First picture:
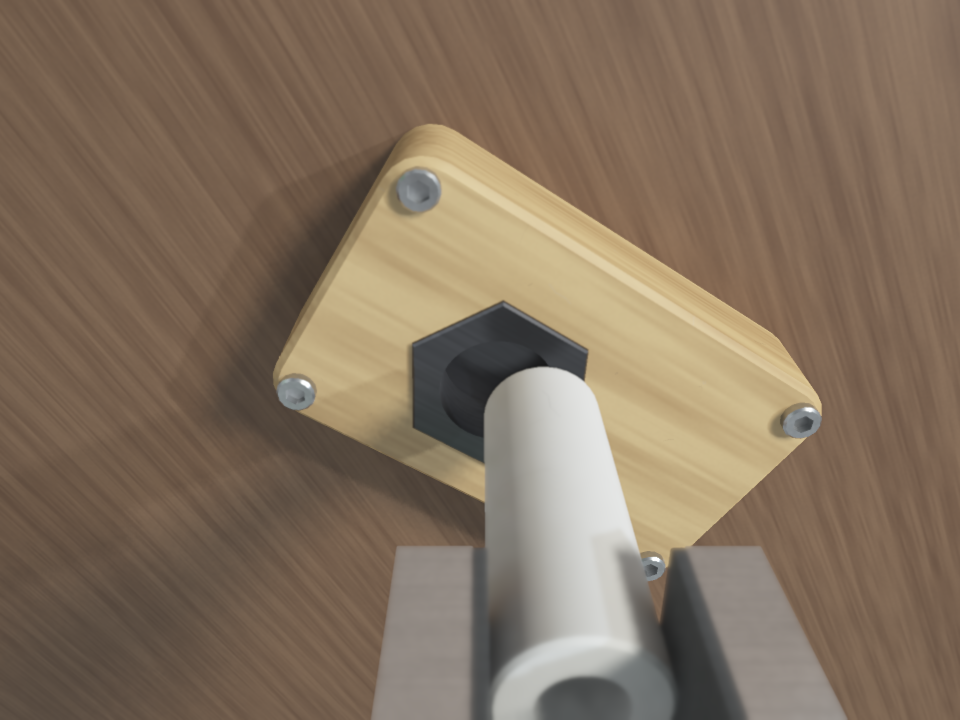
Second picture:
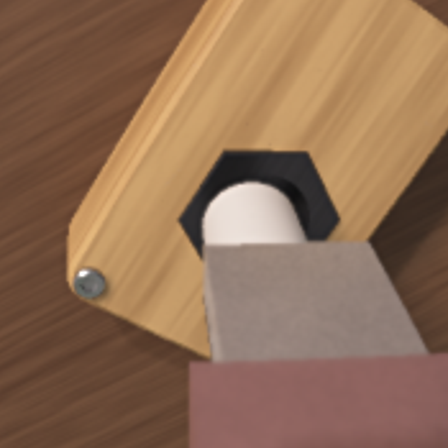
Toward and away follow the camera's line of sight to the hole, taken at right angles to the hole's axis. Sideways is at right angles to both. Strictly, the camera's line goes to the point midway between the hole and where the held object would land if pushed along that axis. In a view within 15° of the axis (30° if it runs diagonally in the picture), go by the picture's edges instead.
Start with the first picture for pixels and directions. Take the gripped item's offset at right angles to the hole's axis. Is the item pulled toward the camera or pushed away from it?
pulled
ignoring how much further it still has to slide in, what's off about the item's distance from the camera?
it's too close
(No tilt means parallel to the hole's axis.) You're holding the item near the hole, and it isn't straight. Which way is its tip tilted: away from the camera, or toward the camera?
away
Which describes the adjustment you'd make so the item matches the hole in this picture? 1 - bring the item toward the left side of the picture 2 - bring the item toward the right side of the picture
1
